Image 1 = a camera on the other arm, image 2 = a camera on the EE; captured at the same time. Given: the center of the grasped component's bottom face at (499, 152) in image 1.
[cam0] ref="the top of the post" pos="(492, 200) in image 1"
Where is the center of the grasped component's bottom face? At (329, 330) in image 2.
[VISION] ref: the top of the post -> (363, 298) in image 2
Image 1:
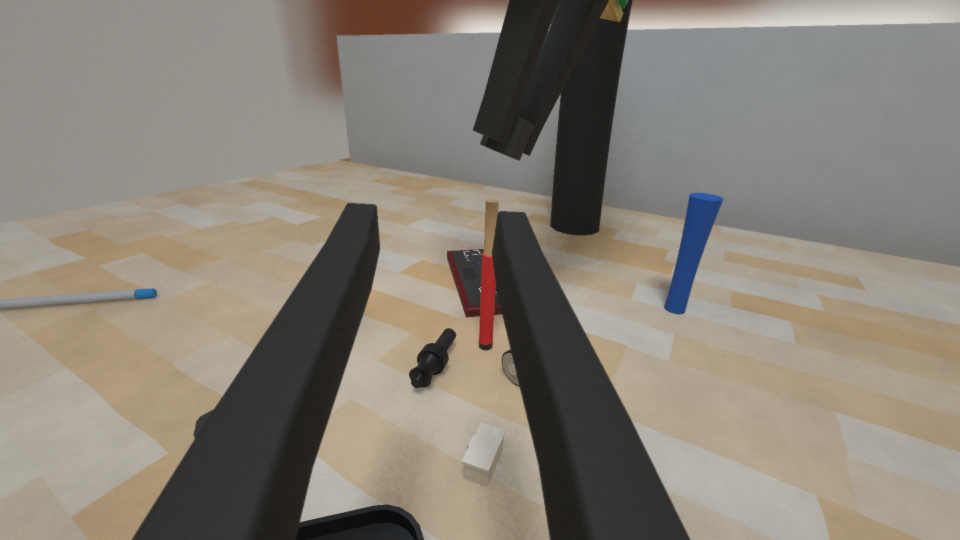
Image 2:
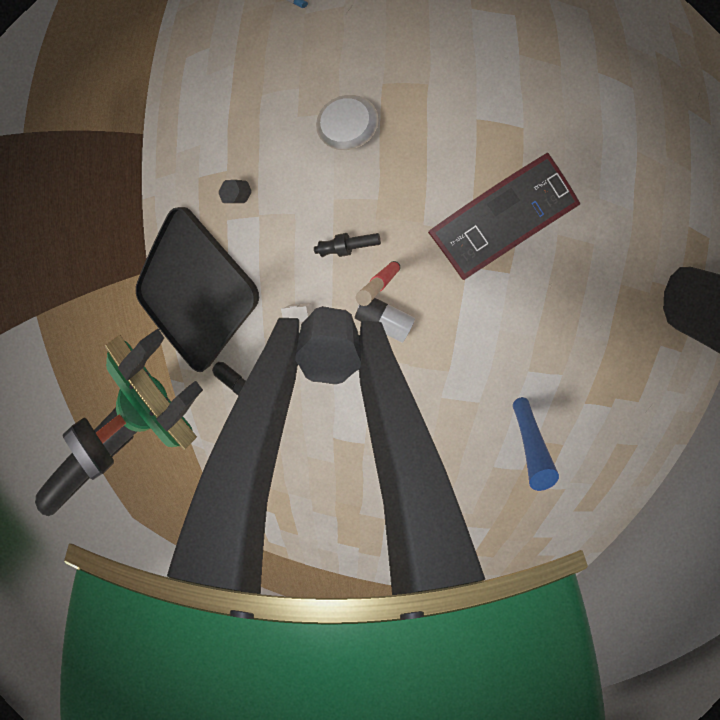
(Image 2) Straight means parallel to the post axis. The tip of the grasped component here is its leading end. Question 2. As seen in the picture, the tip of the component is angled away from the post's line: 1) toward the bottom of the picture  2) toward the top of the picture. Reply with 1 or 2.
2

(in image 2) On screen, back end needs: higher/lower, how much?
Higher, 14°

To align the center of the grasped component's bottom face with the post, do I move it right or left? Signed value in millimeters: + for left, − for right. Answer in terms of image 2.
-7.8

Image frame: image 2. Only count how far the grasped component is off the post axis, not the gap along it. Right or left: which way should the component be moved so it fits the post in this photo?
right

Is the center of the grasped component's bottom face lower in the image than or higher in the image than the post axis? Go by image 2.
Lower
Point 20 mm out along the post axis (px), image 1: (493, 170)
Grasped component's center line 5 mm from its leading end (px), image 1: (502, 144)
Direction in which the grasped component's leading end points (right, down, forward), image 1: [-0.37, 0.89, 0.27]
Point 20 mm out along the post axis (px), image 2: (353, 308)
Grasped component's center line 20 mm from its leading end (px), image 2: (328, 358)
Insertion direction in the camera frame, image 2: [0.24, -0.44, 0.86]
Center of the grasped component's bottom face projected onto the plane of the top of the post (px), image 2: (349, 310)
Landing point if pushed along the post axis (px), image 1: (497, 205)
